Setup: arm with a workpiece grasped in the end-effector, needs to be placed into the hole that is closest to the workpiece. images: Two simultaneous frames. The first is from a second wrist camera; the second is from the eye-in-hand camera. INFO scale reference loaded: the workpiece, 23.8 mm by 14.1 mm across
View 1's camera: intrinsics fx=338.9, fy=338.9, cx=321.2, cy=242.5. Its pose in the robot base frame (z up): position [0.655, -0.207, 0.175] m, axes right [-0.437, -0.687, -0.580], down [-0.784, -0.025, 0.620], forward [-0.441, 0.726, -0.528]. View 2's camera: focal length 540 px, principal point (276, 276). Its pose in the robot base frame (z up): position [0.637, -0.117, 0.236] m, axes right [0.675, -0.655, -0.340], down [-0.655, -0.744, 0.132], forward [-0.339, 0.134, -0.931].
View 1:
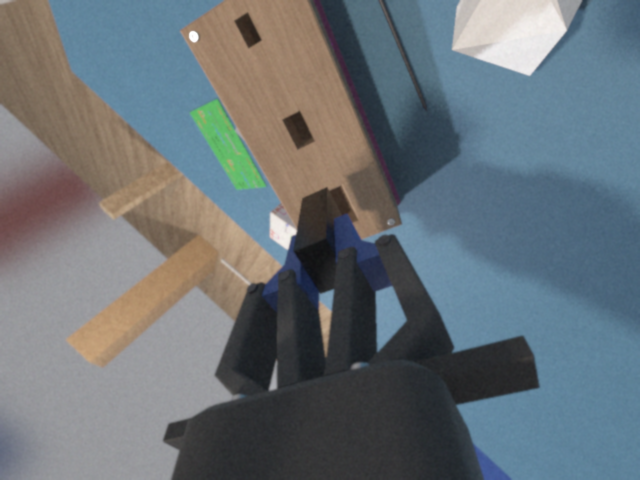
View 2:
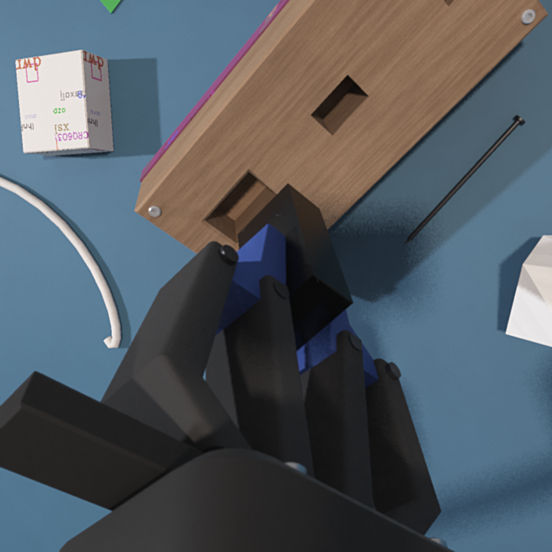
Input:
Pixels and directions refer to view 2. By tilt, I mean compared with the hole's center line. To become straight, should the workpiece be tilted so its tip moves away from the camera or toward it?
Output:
It should be tilted so its tip moves away from the camera.
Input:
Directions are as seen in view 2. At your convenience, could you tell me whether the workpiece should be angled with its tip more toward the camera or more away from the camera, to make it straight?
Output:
Away
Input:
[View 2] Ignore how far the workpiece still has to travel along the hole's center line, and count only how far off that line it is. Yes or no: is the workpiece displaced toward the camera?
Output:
Yes
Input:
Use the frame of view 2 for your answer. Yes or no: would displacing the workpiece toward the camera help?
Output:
No
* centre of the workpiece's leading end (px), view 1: (325, 211)
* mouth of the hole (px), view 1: (338, 209)
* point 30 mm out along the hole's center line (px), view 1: (336, 233)
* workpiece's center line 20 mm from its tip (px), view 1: (324, 231)
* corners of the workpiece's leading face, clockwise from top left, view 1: (302, 197), (327, 186), (347, 224), (322, 234)
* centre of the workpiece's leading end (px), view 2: (278, 221)
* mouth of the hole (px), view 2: (242, 210)
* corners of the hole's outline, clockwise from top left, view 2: (249, 172), (281, 198), (236, 245), (204, 221)
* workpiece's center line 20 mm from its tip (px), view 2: (285, 255)
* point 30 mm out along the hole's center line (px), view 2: (247, 249)
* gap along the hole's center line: 31.0 mm
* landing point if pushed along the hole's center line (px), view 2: (269, 183)
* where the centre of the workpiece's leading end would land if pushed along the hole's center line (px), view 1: (328, 188)
